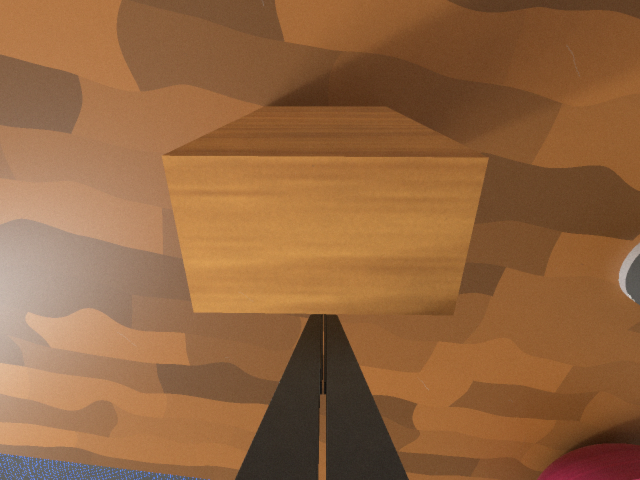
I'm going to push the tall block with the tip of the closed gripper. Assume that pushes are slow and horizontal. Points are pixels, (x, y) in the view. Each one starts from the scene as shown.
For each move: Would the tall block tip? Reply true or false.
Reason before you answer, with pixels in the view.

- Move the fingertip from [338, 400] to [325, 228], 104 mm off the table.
Center of mass: [324, 172]
The push is 104 mm up, and the edge of the base is 18 mm past the center of mass.
Tipping takes table friction over about 0.2, and most tables have more.
Answer: true

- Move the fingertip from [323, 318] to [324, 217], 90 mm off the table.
Center of mass: [324, 172]
The push is 90 mm up, and the edge of the base is 17 mm past the center of mass.
Tipping takes table friction over about 0.2, and most tables have more.
Answer: true
